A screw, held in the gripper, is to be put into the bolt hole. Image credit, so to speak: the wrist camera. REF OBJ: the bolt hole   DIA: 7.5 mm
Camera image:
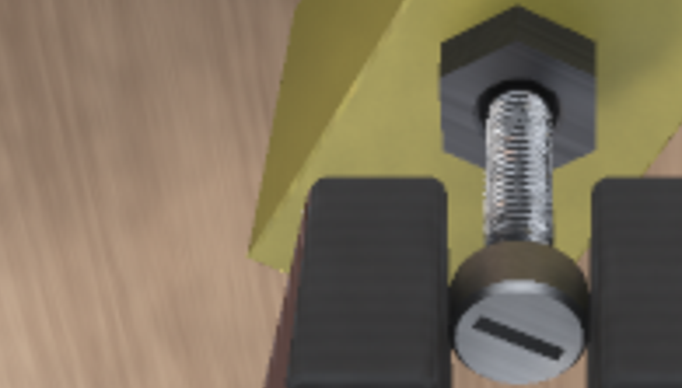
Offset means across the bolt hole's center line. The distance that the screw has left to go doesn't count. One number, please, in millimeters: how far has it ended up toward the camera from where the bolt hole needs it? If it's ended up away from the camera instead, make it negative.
+1.0 mm
